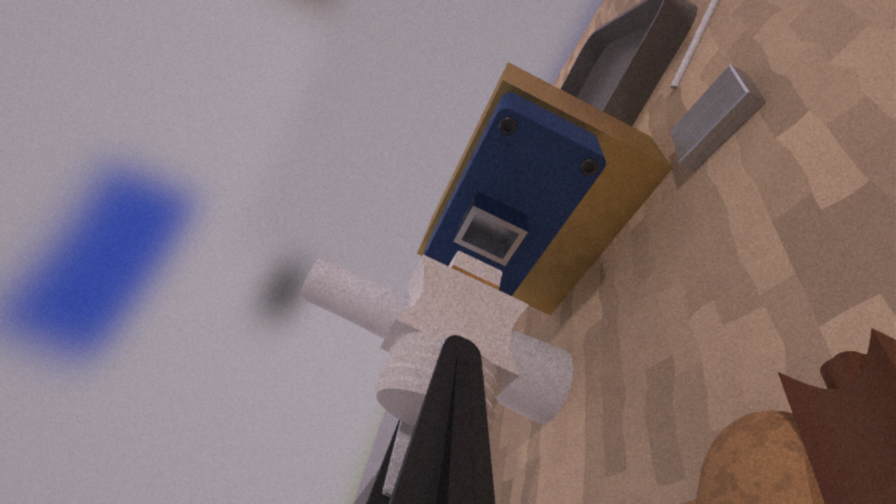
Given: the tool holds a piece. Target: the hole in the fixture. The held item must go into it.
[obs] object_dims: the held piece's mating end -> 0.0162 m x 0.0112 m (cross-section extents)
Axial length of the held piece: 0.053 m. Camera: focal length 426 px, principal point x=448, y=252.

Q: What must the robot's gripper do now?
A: Swing the piece's rear end 3.5 deg to the right and 8.9 deg toward the viewer, pivoting on its leading end. Shift the piece 4 mm to the right and 2 mm away from the viewer. Then slide it straight in.

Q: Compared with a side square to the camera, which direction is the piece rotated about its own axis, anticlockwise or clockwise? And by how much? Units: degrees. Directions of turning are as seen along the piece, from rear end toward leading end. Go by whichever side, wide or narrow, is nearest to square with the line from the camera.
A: clockwise, 13.1 deg

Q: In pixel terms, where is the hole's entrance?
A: x=489, y=237

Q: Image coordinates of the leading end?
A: x=473, y=270

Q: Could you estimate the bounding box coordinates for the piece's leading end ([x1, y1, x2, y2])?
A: [447, 250, 501, 289]

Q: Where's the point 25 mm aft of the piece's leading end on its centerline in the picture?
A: x=456, y=329

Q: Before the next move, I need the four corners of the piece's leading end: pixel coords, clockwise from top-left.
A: x=458, y=250, x=501, y=270, x=487, y=289, x=447, y=270

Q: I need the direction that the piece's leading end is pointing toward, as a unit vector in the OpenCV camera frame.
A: [0.24, -0.65, 0.72]

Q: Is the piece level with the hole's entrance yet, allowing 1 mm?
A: no

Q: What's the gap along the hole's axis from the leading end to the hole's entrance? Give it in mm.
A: 26 mm

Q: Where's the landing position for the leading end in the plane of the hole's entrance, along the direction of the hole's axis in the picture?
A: x=481, y=231

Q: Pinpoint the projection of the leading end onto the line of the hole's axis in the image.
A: x=483, y=276
